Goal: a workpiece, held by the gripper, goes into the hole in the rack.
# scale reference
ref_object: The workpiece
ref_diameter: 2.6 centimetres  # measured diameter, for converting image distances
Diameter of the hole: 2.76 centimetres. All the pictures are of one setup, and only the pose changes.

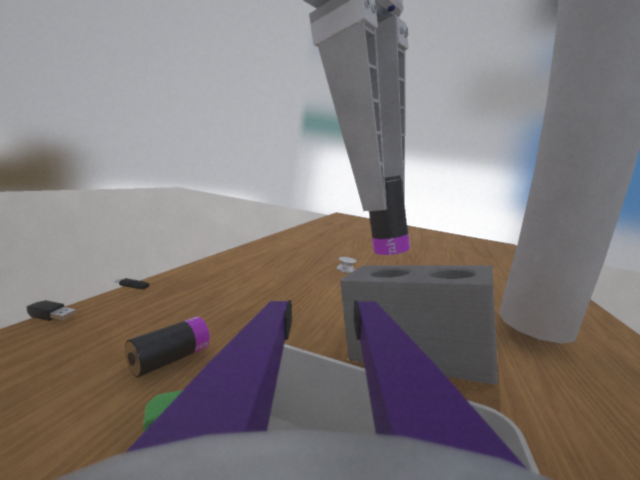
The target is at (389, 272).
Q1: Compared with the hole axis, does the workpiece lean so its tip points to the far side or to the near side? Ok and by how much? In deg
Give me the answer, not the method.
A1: 5° to the far side
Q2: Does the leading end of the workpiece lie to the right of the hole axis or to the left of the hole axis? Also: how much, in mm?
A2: 3 mm right
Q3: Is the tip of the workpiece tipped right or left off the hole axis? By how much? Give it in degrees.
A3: 2° right

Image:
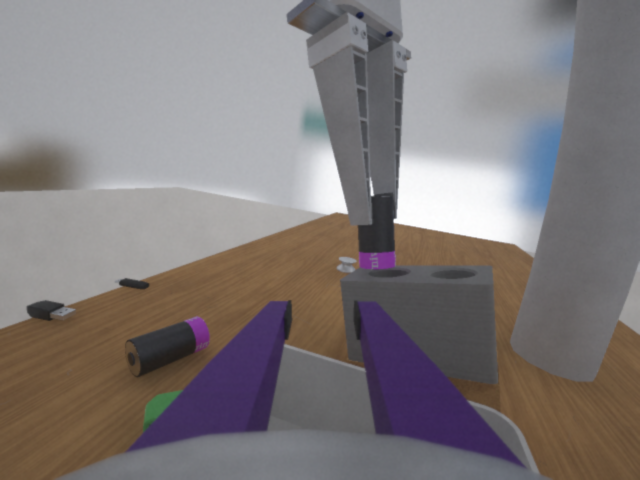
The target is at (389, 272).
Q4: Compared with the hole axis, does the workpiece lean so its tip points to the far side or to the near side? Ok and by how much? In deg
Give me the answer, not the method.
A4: 3° to the near side
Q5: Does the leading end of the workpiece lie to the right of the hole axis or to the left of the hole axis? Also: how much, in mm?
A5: 8 mm left
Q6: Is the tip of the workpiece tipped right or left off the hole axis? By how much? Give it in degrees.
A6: 3° left

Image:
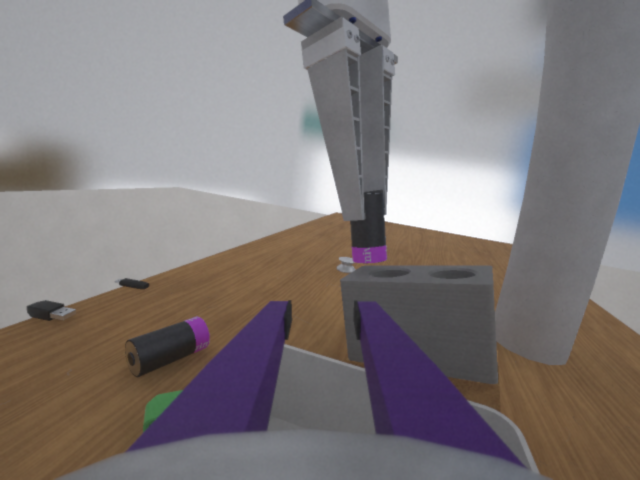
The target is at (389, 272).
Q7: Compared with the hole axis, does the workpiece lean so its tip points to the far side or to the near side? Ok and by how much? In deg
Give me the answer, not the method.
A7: 1° to the near side
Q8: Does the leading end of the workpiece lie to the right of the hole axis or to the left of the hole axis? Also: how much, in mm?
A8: 14 mm left
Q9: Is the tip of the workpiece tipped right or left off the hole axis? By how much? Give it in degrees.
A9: 2° left

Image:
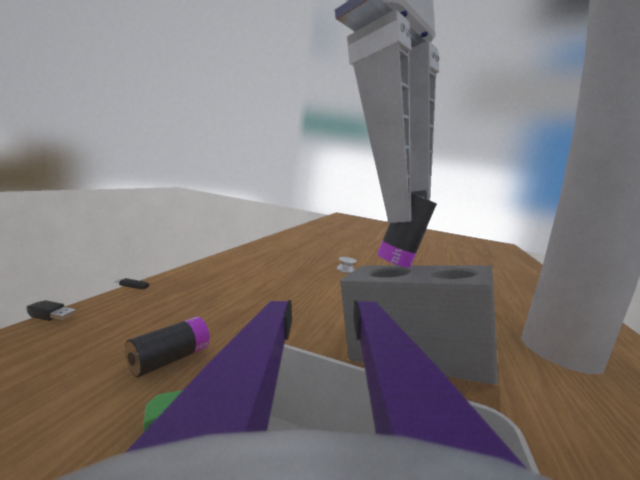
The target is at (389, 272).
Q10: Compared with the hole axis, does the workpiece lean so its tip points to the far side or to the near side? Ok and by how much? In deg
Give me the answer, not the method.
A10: 1° to the far side
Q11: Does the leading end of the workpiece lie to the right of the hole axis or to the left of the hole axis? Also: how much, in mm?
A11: 4 mm right
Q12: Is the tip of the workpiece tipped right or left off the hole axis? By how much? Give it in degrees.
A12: 26° left

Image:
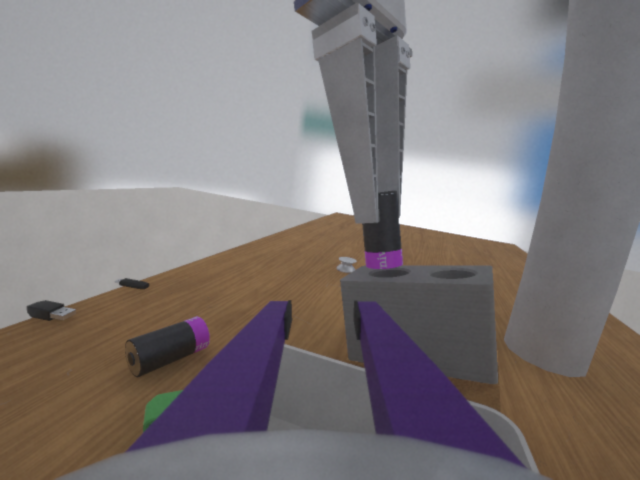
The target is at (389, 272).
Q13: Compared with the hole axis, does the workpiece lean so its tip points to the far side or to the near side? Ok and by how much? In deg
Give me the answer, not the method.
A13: 0°
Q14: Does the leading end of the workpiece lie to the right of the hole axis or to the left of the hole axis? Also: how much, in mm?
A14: 3 mm left
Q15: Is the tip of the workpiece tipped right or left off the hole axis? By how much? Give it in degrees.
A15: 0°

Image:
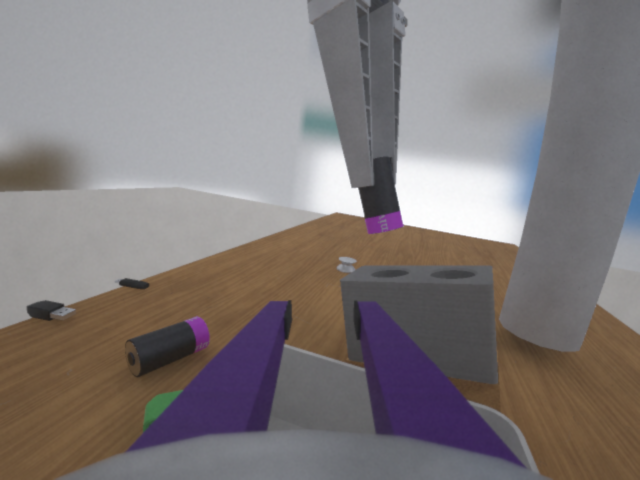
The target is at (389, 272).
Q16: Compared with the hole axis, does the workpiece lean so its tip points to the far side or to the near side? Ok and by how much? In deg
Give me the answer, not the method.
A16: 1° to the near side
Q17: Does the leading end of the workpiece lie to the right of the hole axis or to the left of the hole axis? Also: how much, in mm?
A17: 0 mm
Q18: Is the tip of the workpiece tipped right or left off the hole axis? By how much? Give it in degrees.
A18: 7° right

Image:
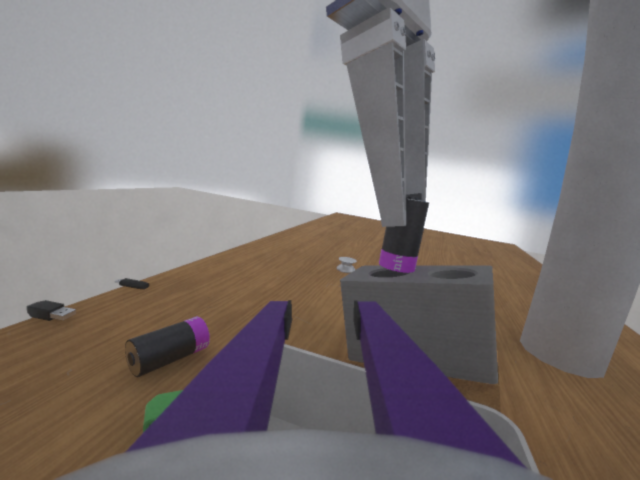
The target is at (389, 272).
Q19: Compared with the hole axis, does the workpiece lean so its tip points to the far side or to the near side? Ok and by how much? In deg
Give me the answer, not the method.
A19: 2° to the far side
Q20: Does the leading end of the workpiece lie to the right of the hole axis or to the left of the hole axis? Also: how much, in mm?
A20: 5 mm right
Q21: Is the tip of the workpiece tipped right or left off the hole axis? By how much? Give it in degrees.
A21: 16° left

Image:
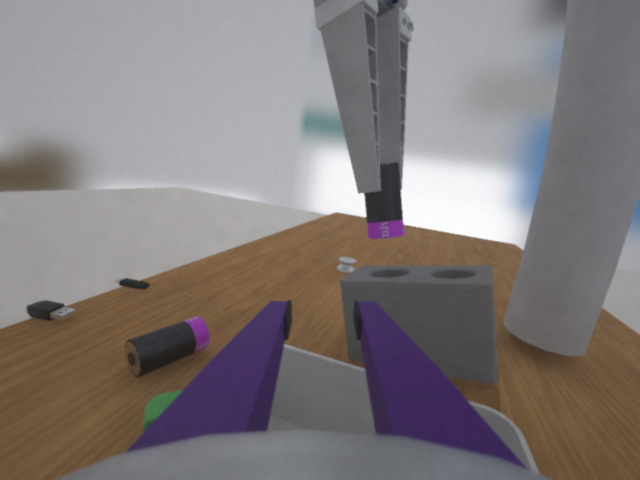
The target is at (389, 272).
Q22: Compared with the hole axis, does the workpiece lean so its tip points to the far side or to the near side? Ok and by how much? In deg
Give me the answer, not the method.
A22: 0°
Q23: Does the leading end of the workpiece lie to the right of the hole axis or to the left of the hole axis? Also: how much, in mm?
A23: 0 mm
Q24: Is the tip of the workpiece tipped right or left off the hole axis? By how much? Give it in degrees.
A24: 0°
